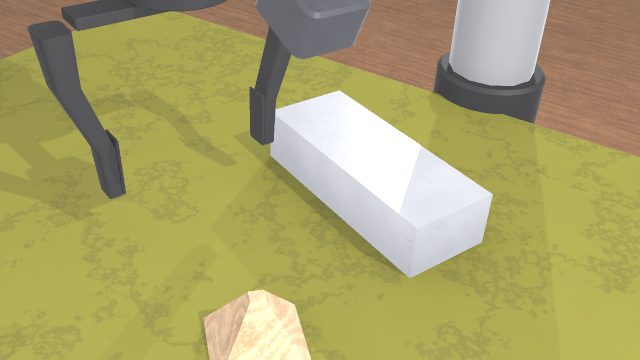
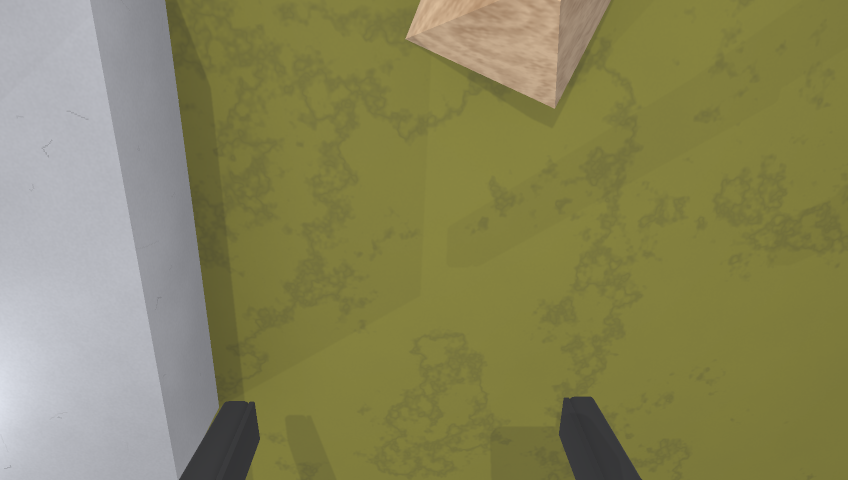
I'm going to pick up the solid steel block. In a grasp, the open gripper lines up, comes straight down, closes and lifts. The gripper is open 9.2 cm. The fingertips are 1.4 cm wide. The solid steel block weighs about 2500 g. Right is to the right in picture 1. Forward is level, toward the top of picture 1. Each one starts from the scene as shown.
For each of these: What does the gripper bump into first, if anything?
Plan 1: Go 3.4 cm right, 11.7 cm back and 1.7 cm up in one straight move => Nothing
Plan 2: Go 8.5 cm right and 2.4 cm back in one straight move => The solid steel block
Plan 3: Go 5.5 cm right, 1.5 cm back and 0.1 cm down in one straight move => The solid steel block
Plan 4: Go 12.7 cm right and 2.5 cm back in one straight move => The solid steel block
